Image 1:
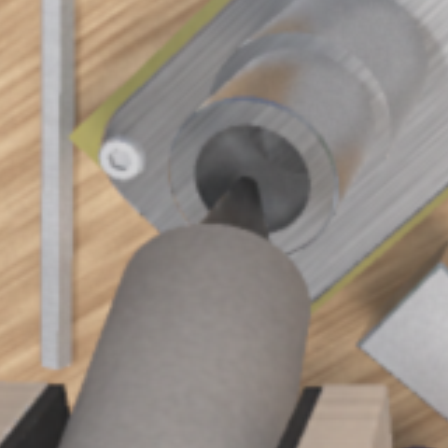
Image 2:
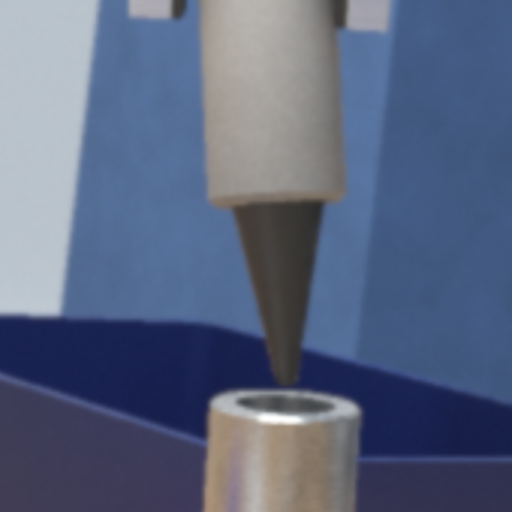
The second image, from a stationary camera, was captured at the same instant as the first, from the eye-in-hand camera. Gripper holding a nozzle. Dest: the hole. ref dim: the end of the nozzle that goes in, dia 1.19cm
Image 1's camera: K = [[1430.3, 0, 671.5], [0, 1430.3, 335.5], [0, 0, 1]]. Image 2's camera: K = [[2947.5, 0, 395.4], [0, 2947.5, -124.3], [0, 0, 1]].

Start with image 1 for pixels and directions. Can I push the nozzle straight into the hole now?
No. Tilt the nozzle's rear end 6 degrees to the left and 10 degrees toward the top of the picture, pivoting on its tip. Then slide it straight in.

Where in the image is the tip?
[246, 186]

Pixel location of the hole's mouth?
[252, 180]

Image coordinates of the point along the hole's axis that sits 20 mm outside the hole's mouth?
[200, 244]

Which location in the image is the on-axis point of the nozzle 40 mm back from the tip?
[189, 408]

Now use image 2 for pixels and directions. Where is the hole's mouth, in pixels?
[285, 404]

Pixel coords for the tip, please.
[287, 385]

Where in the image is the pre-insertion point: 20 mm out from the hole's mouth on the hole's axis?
[295, 244]

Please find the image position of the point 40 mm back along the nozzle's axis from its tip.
[271, 65]

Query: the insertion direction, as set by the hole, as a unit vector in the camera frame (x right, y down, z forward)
[-0.06, 1.00, 0.00]

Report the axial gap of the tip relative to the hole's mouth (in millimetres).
2.4 mm

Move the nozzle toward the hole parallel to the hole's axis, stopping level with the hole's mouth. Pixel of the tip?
[285, 404]

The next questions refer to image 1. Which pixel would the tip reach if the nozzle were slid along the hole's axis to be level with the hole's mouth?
[252, 179]

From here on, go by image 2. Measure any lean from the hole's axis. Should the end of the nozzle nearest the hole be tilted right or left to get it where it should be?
left
